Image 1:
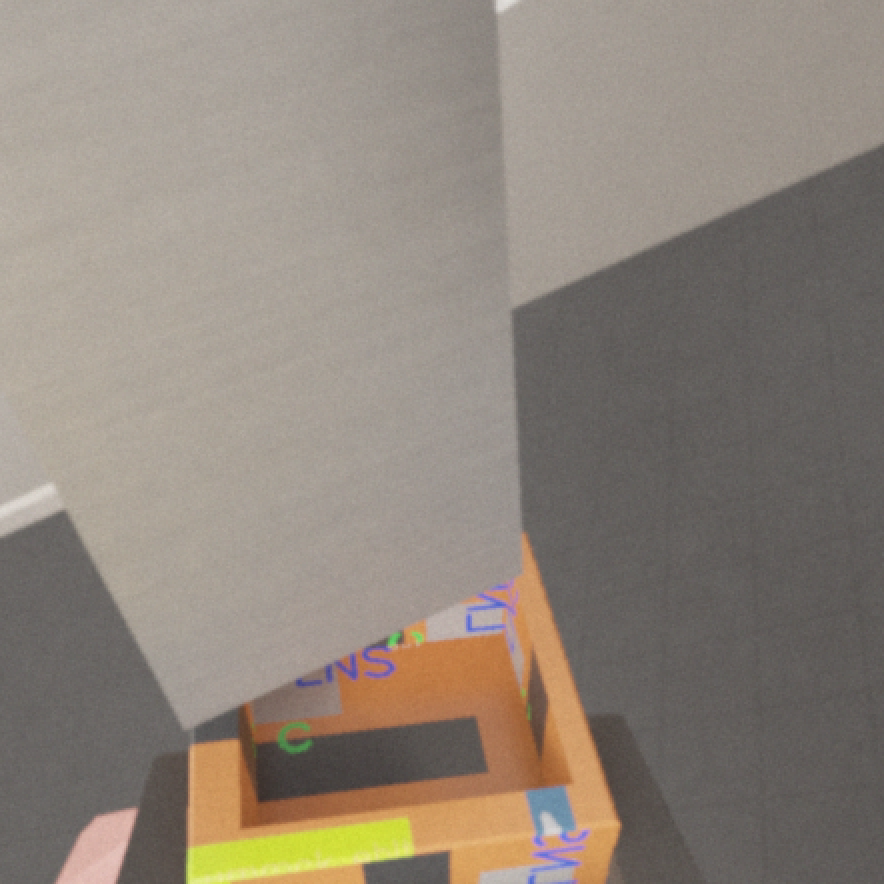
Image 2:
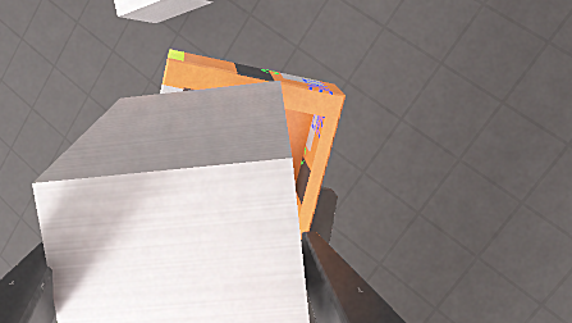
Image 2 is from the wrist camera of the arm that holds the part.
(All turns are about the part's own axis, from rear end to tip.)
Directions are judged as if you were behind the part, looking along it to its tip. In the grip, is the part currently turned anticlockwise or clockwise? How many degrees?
Anticlockwise, 9 degrees
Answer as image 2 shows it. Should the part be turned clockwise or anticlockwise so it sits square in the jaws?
Clockwise
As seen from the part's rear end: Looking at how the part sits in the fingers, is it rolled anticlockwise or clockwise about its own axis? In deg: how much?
Anticlockwise, 9 degrees
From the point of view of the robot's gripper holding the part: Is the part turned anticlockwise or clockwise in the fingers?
Anticlockwise
